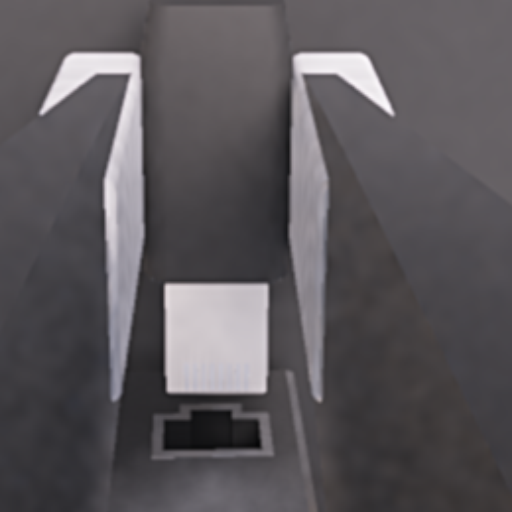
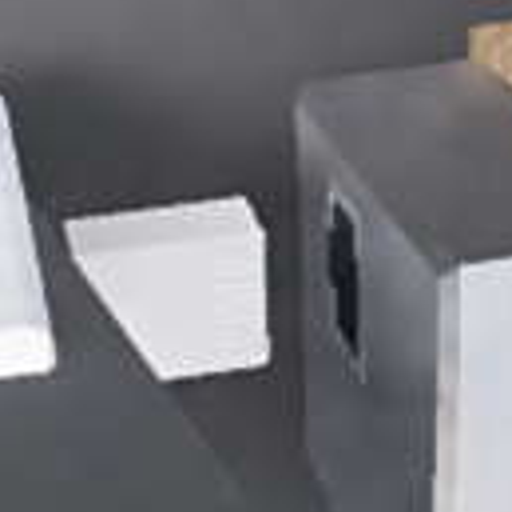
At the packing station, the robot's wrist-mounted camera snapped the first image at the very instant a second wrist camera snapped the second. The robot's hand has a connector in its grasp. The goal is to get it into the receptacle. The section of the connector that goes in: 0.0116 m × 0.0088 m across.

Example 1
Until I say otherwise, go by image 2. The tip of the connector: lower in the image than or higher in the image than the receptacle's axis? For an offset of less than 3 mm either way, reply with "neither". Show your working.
Leading end at (257, 280), receptacle at (345, 277)
Gap along the axis ≈ 7.2 mm
Pushed straight in, it lands at (343, 267)
Its miss has a component of 10.9 px up in the image
Scale that way ≈ 12.52 px/mm
Offset = 10.9 / 12.52 = 0.9 mm
Final answer: neither
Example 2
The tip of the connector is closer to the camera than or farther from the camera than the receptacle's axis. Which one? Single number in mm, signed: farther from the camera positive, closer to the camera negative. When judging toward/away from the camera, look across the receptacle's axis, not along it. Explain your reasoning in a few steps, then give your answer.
Image 2: leading end at (257, 280), receptacle at (345, 277)
Image 1: leading end at (216, 378), receptacle at (211, 434)
Let g be the gap along the axis, d the offset away from image 2's camera, and s the offset downward in image 2
s ≈ -0.9 mm
In image 2 it looks 7.1 mm out along the axis: 0.97 g + 0.24 d = 7.1
In image 1 it looks 0.6 mm across the axis (right is positive): -0.45 d - 0.89 s = 0.6
Solving: g = 7.2 mm, d = 0.4 mm
Final answer: 0.4
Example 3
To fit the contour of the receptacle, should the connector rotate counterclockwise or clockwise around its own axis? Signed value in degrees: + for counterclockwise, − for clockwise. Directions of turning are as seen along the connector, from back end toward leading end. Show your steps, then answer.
Across its leading end, its midline runs from (254, 213) to (259, 343)
Matched to the receptacle, that would run from (253, 212) to (259, 344)
So it's rolled about 2° clockwise
Final answer: 2
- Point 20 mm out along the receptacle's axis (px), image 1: (211, 284)
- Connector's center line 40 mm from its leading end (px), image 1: (216, 56)
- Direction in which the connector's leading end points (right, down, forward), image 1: [0.00, 0.95, 0.31]
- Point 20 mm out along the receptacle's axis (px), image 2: (100, 313)
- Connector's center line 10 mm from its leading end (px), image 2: (134, 297)
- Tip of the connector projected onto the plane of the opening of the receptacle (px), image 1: (216, 430)
